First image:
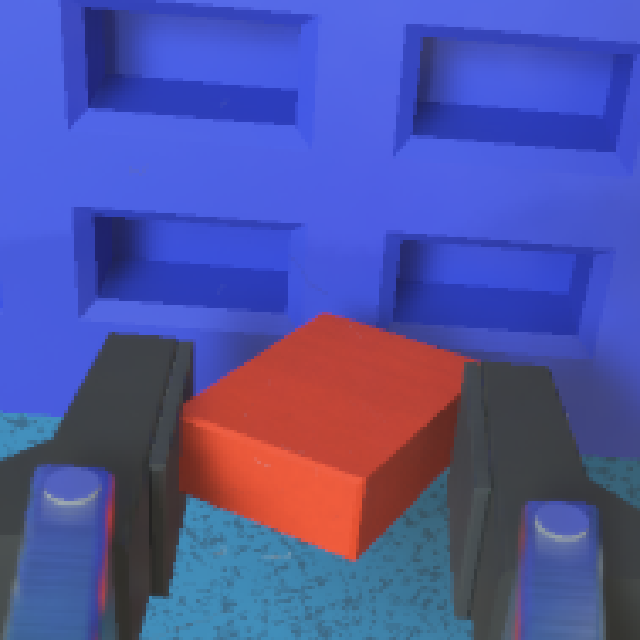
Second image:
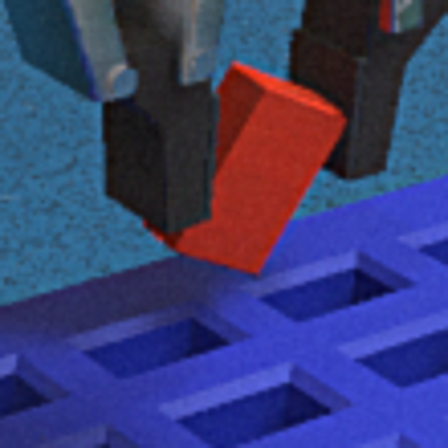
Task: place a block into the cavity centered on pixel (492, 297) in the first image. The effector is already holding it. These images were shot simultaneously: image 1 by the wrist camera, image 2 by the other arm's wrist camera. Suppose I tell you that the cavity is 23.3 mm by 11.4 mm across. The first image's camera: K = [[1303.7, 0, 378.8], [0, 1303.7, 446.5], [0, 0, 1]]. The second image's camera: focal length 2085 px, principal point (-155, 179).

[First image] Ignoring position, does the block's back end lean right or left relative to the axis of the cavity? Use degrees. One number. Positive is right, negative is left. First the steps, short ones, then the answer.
Leading end at (402, 372)
30 mm back along its center line: (266, 482)
If it were straight, that would be at (404, 541)
The difference has a component of 133.0 px left
At about 10.26 px/mm, that's 133.0 / 10.26 = 13.0 mm
Its back end leans asin(13.0 / 30) = 26° that way, so its leading end points right
Answer: -26
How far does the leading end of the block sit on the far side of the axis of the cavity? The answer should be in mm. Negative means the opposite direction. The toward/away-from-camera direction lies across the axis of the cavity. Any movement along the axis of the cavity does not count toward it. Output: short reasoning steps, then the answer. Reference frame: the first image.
The first image: leading end at (402, 372), cavity at (492, 297)
The second image: leading end at (198, 251), cavity at (159, 338)
Let g be the gap along the axis, d the offset away from the first image's camera, and s the offset to the right in the first image
s ≈ -11.1 mm
In the first image it looks 7.2 mm out along the axis: 0.5 g + 0.86 d + 0.06 s = 7.2
In the second image it looks 14.9 mm out along the axis: 0.87 g + 0.32 d - 0.37 s = 14.9
Solving: g = 11.5 mm, d = 2.5 mm
Answer: 2.5
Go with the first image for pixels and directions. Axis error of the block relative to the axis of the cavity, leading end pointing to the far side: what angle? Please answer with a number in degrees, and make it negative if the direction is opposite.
12
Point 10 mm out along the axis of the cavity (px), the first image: (497, 341)
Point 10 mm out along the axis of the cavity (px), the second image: (162, 284)
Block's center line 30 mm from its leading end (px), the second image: (288, 94)
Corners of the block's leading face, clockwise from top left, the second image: (143, 227), (222, 250), (252, 274), (172, 251)
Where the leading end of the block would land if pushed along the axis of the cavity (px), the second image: (193, 311)
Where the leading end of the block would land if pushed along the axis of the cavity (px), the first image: (402, 320)
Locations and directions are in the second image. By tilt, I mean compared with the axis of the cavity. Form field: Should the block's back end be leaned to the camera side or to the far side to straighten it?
The back end should be leaned 13° to the camera side.
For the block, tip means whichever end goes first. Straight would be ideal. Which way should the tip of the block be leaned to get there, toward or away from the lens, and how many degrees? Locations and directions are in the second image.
Away from the lens, 13°
